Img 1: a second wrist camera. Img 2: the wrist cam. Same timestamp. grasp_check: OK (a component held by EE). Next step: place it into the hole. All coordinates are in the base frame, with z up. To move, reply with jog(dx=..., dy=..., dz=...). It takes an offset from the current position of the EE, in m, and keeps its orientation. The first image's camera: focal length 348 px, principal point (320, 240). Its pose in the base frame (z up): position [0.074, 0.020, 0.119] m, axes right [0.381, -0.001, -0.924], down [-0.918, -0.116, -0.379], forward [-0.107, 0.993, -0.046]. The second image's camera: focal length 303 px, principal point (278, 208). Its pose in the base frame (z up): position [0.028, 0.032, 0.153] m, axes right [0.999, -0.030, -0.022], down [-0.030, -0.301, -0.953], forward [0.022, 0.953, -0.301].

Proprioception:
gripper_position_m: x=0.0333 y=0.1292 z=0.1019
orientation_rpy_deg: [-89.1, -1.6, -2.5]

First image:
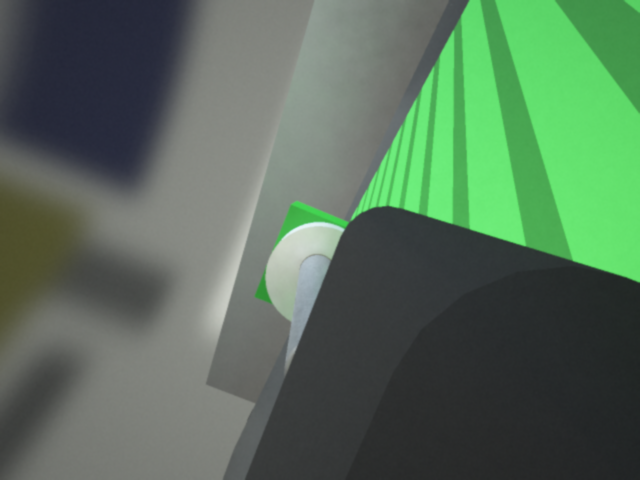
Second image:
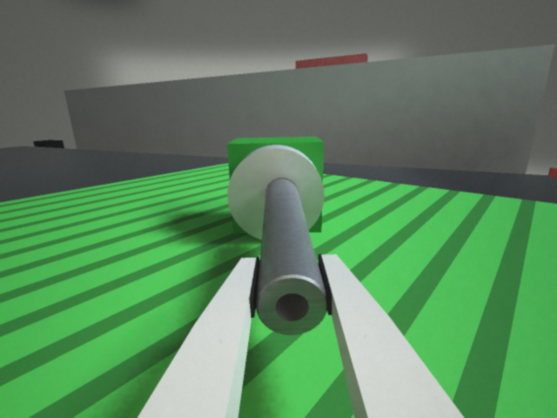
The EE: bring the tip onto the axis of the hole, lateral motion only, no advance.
jog(dx=-0.0002, dy=0.0000, dz=-0.0001)
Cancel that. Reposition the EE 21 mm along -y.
jog(dx=0.0000, dy=-0.0210, dz=0.0000)
